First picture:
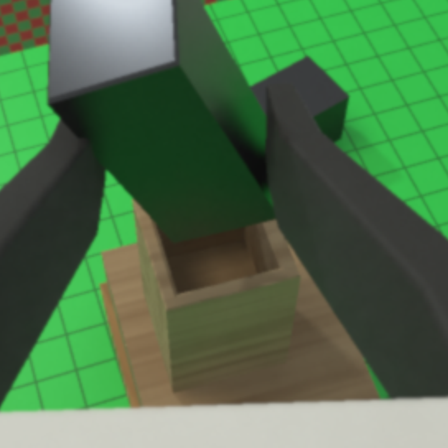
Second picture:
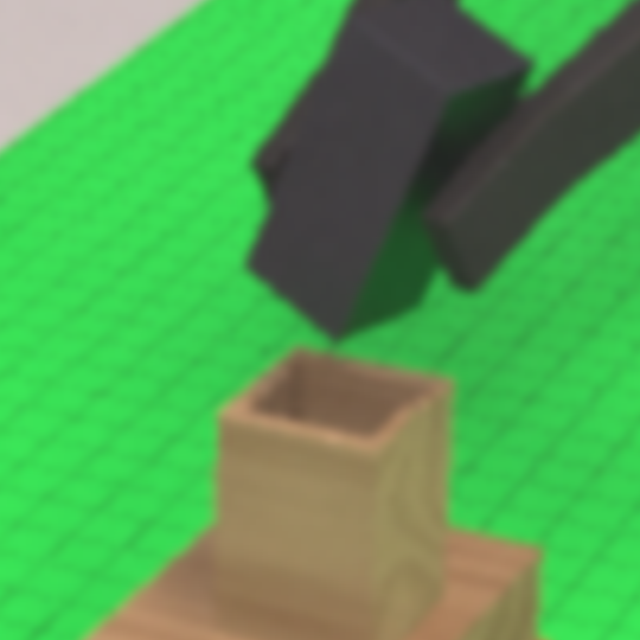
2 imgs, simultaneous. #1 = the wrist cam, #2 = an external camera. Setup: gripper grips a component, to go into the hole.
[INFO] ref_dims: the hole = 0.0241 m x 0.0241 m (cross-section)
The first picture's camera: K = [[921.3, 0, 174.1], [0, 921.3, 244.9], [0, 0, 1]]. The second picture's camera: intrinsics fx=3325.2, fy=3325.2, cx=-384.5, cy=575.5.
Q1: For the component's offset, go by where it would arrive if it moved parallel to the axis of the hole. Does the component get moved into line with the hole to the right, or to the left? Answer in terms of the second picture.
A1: right
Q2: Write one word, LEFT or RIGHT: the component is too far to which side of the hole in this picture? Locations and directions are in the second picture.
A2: LEFT
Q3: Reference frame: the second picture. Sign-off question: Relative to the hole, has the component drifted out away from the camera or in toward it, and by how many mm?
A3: Out away from the camera, 1.2 mm
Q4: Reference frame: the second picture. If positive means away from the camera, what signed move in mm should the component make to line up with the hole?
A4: -1.2 mm
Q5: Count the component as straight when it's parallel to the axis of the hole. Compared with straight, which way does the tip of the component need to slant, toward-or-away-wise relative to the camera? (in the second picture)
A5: Toward the camera
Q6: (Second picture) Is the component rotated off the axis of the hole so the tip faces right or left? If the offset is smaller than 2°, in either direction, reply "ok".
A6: Left
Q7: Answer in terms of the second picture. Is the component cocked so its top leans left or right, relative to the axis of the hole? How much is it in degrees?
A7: Right, 19°
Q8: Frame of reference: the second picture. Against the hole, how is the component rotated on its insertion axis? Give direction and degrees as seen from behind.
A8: Clockwise 14°
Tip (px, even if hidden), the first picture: (223, 184)
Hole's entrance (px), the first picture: (213, 236)
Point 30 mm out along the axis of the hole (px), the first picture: (214, 156)
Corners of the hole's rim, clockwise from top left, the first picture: (150, 207), (247, 183), (280, 266), (177, 292)
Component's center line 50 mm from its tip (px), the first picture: (121, 43)
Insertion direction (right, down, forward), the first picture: [0.03, 0.53, 0.85]
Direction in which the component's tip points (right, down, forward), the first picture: [0.38, 0.42, 0.82]
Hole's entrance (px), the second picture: (335, 395)
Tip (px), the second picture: (329, 290)
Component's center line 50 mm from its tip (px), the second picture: (433, 60)
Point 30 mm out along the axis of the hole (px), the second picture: (339, 242)
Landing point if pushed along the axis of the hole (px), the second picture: (326, 392)
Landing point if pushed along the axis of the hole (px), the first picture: (222, 235)
